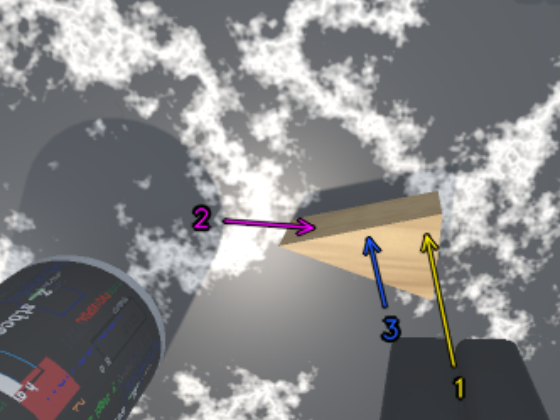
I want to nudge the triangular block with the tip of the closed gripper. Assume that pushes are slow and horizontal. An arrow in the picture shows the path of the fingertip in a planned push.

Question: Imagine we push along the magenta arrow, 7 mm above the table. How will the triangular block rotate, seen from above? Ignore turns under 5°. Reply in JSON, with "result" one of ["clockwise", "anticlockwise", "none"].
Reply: {"result": "none"}
